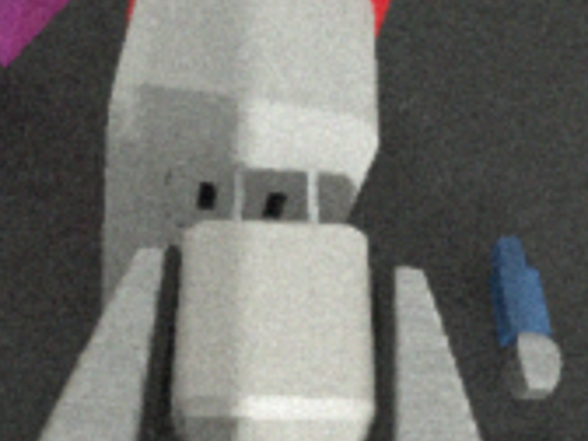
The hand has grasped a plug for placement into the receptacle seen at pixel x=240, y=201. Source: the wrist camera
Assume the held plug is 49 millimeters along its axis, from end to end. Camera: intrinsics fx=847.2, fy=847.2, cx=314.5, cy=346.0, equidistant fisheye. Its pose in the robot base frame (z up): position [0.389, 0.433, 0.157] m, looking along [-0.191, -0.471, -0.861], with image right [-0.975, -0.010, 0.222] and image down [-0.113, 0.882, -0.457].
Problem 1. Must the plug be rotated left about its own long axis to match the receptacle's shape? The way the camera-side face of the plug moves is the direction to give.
No
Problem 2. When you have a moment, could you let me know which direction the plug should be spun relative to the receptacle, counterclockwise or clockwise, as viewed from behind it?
Clockwise
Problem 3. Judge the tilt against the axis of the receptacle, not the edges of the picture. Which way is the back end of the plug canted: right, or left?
It's canted right.
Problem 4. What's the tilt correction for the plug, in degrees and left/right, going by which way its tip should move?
2° right
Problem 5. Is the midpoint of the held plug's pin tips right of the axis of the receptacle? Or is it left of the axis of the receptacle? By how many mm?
Right, 6.0 mm
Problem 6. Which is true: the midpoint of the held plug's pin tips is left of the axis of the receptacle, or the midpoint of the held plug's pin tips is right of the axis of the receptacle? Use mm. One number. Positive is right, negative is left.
6.0
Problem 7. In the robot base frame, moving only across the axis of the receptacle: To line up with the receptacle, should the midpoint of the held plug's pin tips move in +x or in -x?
+x
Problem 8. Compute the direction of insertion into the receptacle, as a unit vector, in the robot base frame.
[-0.01, -1.00, 0.00]
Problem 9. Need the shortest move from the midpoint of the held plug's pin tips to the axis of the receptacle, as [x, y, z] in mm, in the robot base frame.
[4.9, -0.1, -9.4]
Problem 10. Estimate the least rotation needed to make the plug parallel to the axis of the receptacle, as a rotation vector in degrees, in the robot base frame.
[0, 0, -2]
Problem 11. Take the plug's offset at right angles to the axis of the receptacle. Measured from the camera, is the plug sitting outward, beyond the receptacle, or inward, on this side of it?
Inward
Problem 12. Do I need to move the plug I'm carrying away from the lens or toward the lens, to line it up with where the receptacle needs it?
I need to move it away from the lens.
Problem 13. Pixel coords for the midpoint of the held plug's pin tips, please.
(275, 176)
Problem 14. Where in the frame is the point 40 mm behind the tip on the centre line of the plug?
(273, 379)
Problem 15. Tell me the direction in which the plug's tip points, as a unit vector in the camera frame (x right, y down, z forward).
[-0.01, -0.88, 0.47]
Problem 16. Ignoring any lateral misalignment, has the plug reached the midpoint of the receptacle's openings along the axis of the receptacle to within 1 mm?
Yes
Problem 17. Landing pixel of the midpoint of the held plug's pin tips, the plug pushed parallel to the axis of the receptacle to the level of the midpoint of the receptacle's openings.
(275, 173)
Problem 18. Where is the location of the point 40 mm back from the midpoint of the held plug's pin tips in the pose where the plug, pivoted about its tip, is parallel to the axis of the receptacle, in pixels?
(263, 379)
